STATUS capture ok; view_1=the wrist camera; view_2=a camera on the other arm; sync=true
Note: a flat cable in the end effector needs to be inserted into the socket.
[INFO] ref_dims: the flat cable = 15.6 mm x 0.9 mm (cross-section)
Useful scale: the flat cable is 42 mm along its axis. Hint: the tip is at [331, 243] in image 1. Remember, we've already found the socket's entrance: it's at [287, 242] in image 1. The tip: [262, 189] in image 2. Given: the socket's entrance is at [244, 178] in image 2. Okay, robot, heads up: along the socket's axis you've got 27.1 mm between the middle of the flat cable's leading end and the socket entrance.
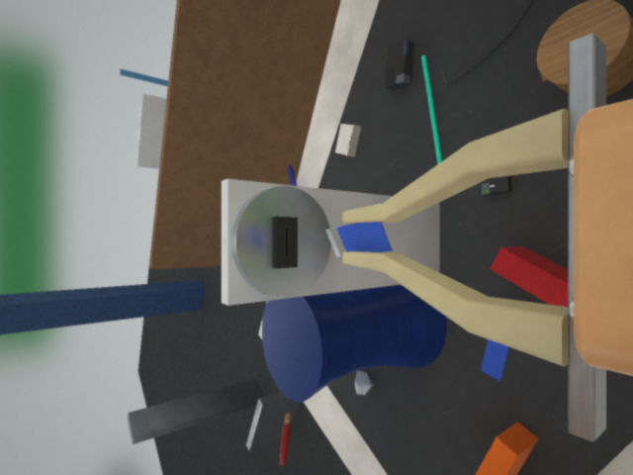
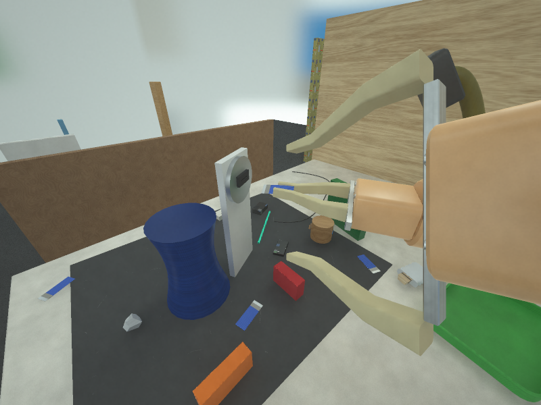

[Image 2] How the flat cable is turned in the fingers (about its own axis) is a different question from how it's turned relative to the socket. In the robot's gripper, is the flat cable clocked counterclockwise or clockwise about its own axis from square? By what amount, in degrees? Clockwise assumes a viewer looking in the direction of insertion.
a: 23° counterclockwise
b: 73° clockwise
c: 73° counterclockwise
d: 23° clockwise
a
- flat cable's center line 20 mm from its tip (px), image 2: [277, 189]
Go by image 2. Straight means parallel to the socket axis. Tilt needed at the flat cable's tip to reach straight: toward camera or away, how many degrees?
Away, 3°
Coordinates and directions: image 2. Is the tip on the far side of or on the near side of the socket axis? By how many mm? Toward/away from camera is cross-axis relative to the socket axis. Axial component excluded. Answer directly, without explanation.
far side, 5 mm
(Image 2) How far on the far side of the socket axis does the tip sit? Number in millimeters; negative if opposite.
+5
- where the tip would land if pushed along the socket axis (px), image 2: [244, 185]
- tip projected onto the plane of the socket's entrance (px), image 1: [303, 242]
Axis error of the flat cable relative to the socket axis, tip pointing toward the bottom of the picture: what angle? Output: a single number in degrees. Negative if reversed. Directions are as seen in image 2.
+8
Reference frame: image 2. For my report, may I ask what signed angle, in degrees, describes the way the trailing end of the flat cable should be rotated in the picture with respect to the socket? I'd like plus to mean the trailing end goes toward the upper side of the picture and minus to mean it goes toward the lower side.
-8°
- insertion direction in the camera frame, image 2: [-0.94, -0.18, 0.30]
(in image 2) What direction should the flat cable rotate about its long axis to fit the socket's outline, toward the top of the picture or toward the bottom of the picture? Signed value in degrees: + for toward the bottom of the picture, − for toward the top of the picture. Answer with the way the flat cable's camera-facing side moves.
-22
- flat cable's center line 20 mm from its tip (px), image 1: [354, 239]
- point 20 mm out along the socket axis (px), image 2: [257, 180]
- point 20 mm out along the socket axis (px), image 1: [307, 242]
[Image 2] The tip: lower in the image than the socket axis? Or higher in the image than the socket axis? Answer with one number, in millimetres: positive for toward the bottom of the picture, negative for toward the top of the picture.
+10
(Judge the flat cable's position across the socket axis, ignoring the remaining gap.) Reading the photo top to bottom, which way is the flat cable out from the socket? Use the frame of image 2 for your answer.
Toward the bottom
